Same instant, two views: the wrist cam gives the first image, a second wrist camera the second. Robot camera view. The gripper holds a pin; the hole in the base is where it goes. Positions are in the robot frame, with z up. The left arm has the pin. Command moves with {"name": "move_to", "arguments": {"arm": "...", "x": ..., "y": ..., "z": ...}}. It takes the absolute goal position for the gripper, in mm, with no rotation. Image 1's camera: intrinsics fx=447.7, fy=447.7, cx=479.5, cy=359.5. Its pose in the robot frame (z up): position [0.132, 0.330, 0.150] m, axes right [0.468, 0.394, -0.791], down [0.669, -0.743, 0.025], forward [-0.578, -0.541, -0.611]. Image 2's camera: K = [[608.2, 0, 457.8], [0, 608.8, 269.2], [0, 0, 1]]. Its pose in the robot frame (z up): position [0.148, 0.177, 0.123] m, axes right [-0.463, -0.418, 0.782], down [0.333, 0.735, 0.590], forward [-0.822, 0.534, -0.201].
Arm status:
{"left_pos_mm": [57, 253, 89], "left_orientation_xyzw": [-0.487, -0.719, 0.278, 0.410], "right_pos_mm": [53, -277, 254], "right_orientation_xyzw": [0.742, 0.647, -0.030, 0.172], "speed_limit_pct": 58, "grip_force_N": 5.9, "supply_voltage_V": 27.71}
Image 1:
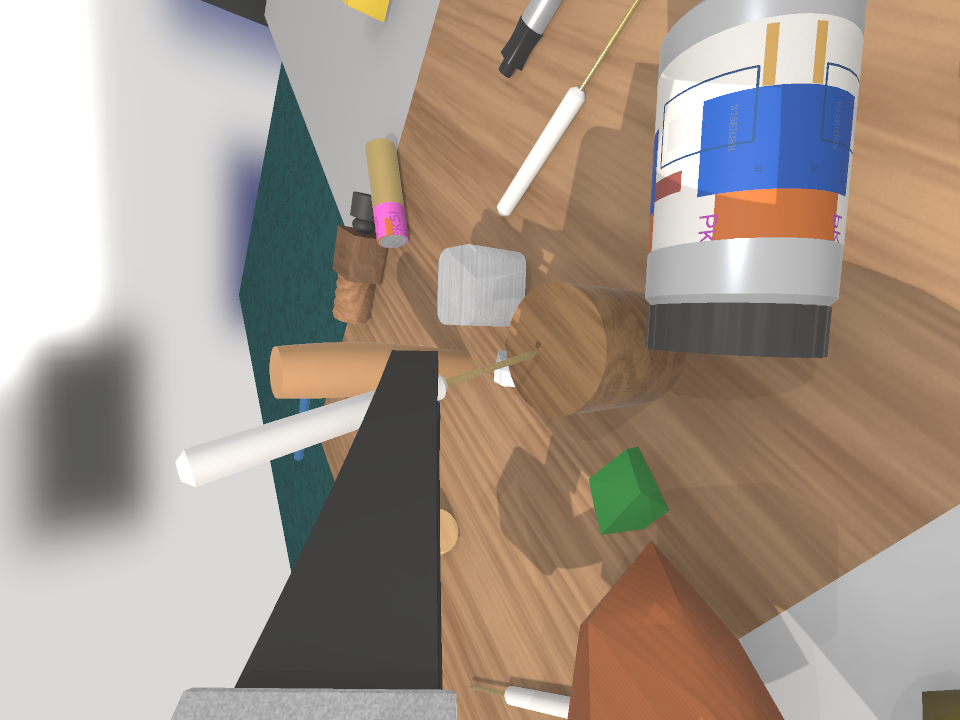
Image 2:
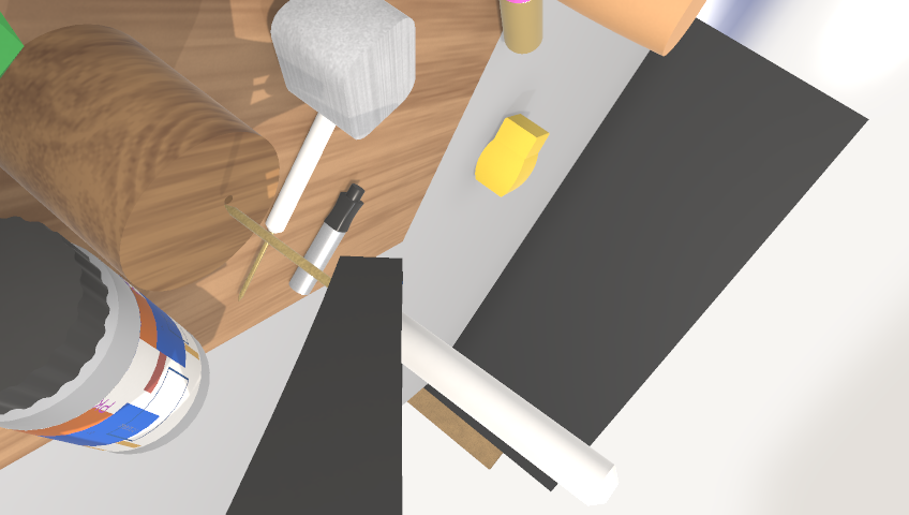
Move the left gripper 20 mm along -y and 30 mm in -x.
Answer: {"name": "move_to", "arguments": {"arm": "left", "x": 27, "y": 233, "z": 89}}
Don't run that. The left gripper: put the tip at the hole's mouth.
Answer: {"name": "move_to", "arguments": {"arm": "left", "x": 54, "y": 254, "z": 87}}
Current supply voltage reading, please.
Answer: 27.71 V
